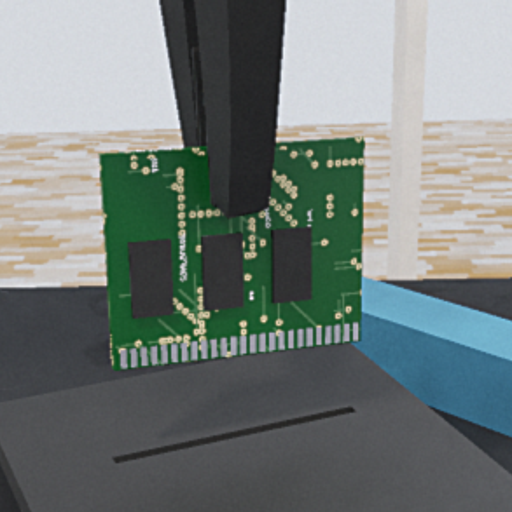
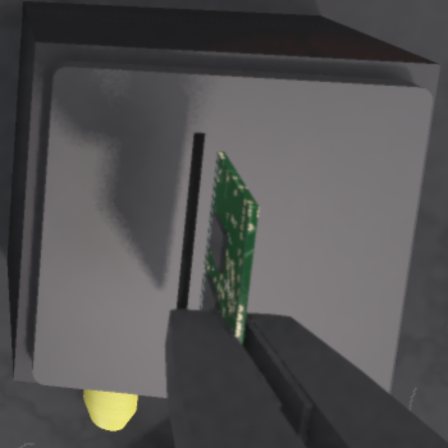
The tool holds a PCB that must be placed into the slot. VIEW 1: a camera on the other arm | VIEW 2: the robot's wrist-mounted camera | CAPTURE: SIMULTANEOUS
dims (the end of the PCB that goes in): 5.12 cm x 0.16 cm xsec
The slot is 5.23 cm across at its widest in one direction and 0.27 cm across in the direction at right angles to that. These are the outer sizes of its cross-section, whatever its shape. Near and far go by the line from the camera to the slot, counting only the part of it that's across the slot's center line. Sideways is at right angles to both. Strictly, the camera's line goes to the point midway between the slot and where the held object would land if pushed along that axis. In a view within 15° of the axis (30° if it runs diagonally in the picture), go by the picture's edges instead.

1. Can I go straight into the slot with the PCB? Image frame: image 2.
No. Swing the PCB's rear end 4 degrees right and 7 degrees to the far side, pivoting on its leading end. Move the PCB 0.7 mm left and 1.0 mm to the far side. Then slide it straight in.
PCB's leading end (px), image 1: (240, 355)
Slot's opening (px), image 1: (237, 433)
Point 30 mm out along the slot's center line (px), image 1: (231, 295)
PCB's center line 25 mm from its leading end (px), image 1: (237, 226)
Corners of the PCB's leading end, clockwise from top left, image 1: (115, 368), (354, 340), (358, 341), (117, 371)
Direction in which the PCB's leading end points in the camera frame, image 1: [0.02, 0.92, 0.38]
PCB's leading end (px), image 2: (208, 260)
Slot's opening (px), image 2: (189, 233)
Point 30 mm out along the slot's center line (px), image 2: (223, 292)
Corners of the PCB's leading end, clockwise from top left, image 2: (216, 153), (224, 154), (199, 364), (192, 362)
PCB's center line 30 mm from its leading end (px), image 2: (229, 318)
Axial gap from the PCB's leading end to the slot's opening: 17.3 mm
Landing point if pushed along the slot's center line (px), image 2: (189, 228)
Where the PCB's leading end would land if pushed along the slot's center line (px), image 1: (243, 432)
